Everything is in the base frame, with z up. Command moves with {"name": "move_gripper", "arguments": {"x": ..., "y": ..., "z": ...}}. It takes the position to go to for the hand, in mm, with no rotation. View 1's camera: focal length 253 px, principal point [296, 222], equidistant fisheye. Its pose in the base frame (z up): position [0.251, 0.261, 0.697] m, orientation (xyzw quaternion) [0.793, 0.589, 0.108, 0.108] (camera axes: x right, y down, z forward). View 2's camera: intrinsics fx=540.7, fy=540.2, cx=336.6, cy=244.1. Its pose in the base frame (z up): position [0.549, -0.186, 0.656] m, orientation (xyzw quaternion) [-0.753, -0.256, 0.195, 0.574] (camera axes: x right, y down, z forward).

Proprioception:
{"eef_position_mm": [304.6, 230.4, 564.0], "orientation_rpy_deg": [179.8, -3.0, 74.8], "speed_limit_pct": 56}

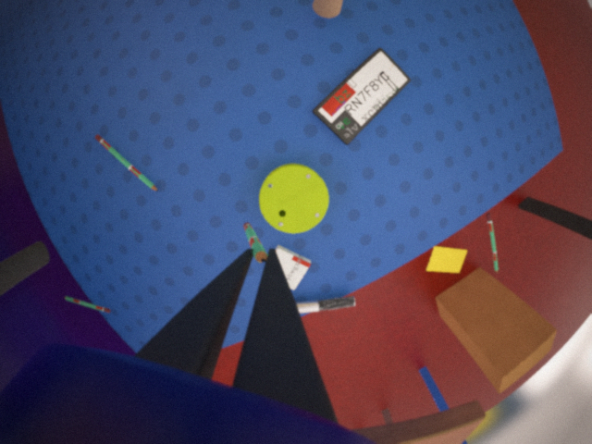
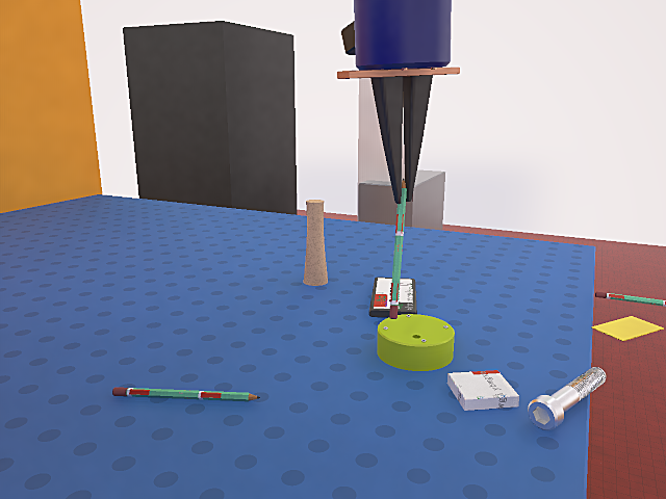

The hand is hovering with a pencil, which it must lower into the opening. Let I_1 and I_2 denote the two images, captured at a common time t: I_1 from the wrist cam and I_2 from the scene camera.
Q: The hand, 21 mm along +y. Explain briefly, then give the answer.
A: Now at [304.6, 230.4, 564.0]
Move by [0.0, 21.0, 0.0]
x: 304.6 + 0.0 = 304.6
y: 230.4 + 21.0 = 251.4
z: 564.0 + 0.0 = 564.0
Final answer: {"name": "move_gripper", "arguments": {"x": 304.6, "y": 251.4, "z": 564.0}}
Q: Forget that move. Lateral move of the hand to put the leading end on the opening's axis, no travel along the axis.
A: {"name": "move_gripper", "arguments": {"x": 310.4, "y": 264.9, "z": 564.0}}
